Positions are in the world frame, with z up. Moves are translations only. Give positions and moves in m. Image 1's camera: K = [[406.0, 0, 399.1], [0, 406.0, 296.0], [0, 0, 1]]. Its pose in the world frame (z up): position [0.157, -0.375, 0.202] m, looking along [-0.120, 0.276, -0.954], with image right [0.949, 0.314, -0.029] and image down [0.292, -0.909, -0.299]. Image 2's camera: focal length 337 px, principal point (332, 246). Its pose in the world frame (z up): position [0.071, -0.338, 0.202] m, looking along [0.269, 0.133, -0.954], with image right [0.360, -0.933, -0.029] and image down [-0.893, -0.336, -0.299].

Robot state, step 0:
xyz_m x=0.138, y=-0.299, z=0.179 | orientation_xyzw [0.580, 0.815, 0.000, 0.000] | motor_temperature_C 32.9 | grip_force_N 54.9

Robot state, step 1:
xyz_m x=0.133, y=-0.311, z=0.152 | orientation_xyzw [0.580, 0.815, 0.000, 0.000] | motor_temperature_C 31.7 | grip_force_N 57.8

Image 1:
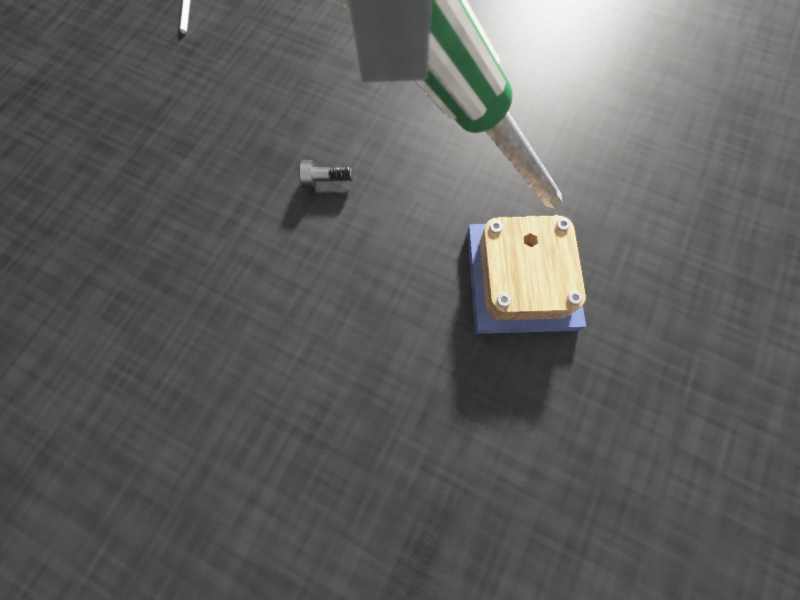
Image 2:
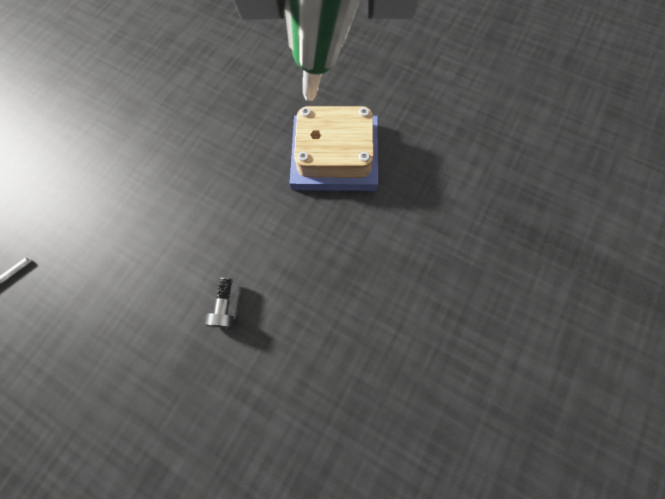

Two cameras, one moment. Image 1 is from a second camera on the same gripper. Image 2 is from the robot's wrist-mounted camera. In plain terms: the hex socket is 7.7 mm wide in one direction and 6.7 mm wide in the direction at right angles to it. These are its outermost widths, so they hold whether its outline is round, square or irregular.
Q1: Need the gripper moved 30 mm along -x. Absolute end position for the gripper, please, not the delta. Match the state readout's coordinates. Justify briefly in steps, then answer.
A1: Now at x=0.133, y=-0.311, z=0.152
Move by x=-0.030, y=0.000, z=0.000
x: 0.133 - 0.030 = 0.103
y: -0.311 + 0.000 = -0.311
z: 0.152 + 0.000 = 0.152
Answer: x=0.103, y=-0.311, z=0.152

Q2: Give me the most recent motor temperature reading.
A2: 31.7 C

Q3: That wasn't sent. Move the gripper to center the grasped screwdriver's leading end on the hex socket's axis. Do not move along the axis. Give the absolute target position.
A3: x=0.134, y=-0.311, z=0.152

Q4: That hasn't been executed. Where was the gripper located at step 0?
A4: x=0.138, y=-0.299, z=0.179
